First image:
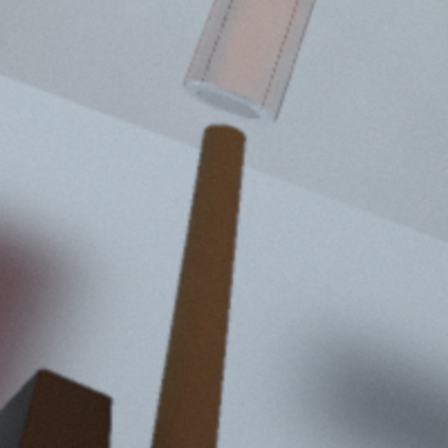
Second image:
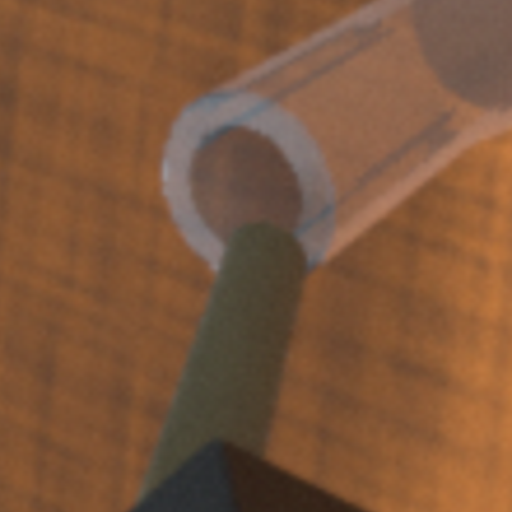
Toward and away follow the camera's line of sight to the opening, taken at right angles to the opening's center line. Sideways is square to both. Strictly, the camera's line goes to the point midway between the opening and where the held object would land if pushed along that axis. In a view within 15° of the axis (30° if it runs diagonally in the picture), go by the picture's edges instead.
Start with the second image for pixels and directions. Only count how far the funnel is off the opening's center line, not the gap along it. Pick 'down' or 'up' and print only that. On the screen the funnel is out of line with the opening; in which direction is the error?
down
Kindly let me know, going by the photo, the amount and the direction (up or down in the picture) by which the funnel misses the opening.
Down, 4.3 mm
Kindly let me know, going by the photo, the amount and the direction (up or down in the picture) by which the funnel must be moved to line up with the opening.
Up, 4.3 mm
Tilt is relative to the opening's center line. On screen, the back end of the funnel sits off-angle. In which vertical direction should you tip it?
Up
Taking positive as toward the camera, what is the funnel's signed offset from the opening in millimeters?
+1.7 mm
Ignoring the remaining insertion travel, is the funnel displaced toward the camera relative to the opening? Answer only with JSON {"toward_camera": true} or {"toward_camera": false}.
{"toward_camera": true}
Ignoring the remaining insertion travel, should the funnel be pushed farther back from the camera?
Yes.
